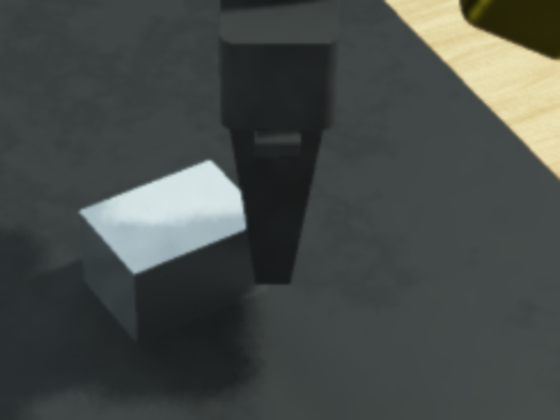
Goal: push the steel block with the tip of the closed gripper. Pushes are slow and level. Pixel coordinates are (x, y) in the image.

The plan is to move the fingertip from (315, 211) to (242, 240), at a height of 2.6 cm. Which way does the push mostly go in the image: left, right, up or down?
left

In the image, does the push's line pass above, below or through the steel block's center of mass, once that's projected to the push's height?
Below it

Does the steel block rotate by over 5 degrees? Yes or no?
Yes
